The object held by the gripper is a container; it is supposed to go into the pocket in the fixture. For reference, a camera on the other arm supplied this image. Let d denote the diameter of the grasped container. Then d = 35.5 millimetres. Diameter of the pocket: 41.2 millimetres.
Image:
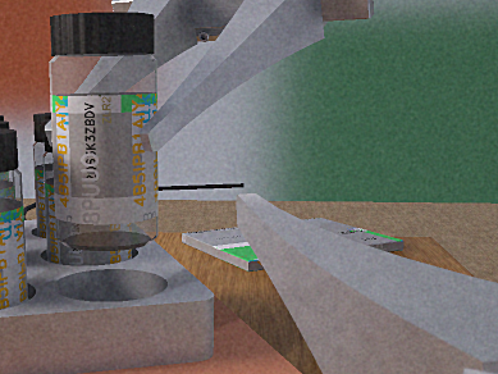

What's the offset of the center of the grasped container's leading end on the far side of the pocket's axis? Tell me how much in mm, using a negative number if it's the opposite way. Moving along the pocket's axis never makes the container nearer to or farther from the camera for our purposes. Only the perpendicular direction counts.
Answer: -2
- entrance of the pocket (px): [110, 284]
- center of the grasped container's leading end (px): [107, 240]
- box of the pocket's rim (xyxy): [53, 269, 167, 301]
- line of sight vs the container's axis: 77°
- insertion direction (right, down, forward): [0.02, 0.97, 0.25]
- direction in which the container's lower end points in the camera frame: [0.02, 0.97, 0.25]
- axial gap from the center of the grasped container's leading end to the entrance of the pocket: 17 mm
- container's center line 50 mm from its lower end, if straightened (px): [103, 93]
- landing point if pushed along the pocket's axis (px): [108, 286]
